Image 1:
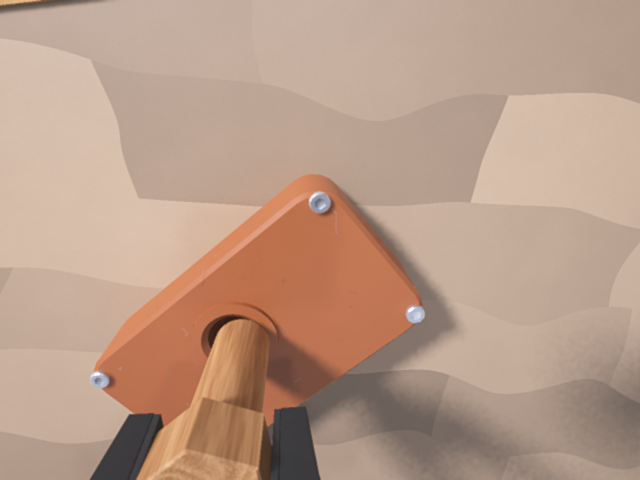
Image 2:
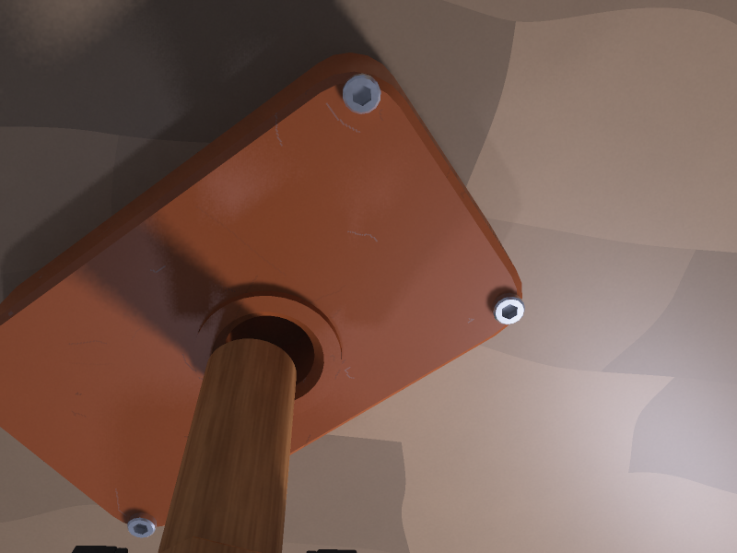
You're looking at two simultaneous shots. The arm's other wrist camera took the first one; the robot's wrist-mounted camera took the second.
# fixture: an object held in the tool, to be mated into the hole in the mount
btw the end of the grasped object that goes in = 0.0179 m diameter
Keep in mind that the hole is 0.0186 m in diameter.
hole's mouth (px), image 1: (234, 343)
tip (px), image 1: (242, 344)
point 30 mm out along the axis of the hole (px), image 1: (220, 409)
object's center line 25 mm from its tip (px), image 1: (231, 390)
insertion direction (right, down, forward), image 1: [-0.05, -0.36, 0.93]
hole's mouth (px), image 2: (268, 360)
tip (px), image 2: (251, 373)
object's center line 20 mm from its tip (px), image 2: (238, 451)
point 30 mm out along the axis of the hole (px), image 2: (251, 465)
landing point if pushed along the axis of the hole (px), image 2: (253, 365)
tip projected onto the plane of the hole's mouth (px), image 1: (243, 339)
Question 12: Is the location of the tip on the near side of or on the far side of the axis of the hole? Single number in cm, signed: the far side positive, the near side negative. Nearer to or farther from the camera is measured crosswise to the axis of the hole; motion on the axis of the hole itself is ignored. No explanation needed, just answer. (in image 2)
0.2
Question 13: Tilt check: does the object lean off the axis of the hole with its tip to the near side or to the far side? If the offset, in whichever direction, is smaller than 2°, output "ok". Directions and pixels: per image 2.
near side
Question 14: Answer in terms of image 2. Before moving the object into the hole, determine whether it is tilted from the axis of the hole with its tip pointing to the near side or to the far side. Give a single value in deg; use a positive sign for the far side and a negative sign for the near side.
-6
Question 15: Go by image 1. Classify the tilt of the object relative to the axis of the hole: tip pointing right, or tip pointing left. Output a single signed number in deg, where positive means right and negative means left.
1
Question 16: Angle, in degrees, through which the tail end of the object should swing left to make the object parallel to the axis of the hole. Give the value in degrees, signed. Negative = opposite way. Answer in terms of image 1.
-1
